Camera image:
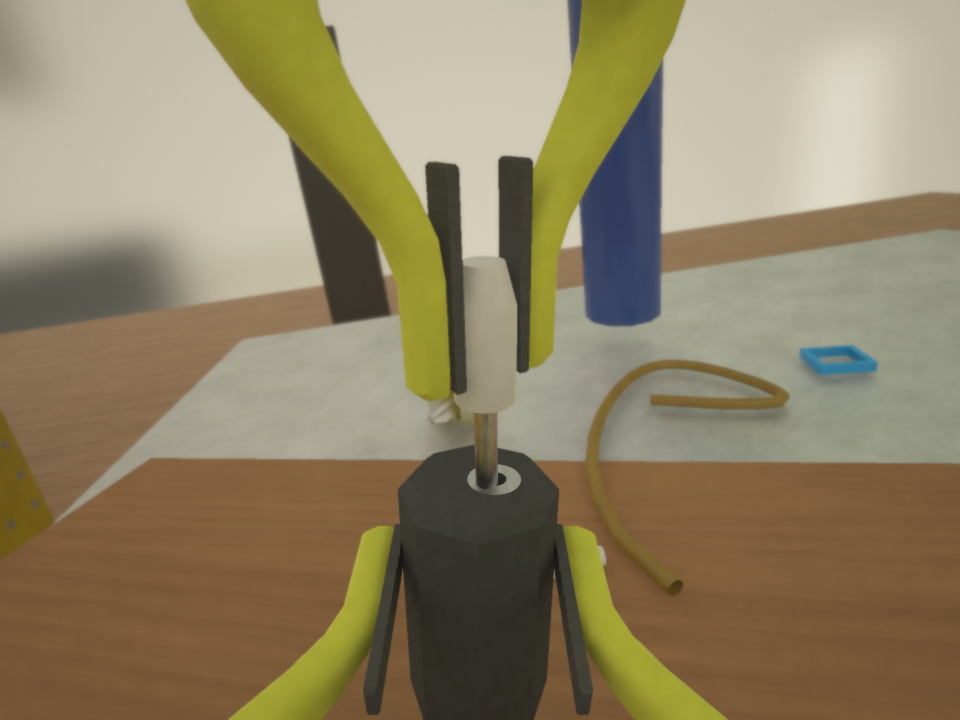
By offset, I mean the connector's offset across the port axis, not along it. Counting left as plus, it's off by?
1.3 mm
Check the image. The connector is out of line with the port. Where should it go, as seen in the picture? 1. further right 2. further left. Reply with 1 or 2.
1
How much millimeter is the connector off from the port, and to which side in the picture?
1.3 mm to the left
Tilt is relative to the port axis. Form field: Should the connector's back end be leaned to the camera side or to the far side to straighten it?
The back end should be leaned 3.4° to the far side.
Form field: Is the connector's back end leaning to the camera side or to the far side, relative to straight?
The back end leans 3.4° to the camera side.
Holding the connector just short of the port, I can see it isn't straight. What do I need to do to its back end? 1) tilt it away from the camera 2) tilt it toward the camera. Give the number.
1
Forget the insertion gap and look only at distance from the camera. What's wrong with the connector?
Too close to the camera.
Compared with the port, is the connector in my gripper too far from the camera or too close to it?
It's too close to the camera.
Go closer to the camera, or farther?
Farther.
